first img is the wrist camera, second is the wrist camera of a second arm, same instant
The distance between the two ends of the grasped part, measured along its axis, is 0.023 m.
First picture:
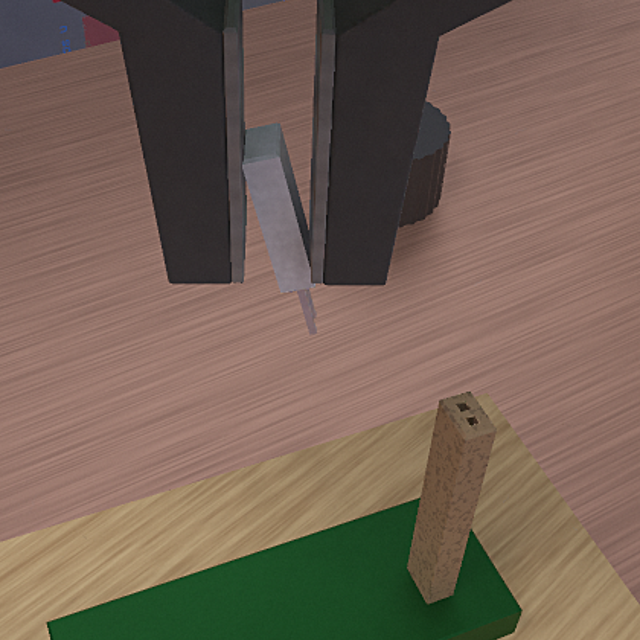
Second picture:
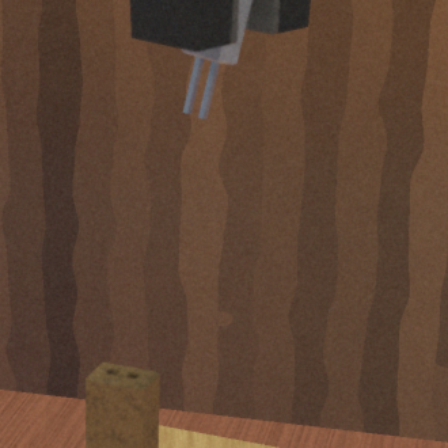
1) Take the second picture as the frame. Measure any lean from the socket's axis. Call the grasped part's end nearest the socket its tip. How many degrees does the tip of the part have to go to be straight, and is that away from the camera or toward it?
8.1°, away from the camera
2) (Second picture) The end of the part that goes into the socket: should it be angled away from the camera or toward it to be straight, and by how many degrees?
Away from the camera, 8.1°
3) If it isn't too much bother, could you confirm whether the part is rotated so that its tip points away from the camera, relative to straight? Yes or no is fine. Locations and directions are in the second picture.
No
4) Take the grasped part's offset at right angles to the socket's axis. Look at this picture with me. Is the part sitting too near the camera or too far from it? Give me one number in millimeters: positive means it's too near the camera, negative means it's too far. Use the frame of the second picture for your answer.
-22 mm
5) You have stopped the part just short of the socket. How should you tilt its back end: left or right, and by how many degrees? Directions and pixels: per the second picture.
Left, 12.2°
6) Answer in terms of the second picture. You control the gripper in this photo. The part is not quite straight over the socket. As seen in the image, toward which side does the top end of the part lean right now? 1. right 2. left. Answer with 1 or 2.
1
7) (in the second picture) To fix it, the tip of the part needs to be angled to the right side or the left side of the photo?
It needs to be angled to the right side.
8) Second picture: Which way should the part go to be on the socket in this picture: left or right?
left
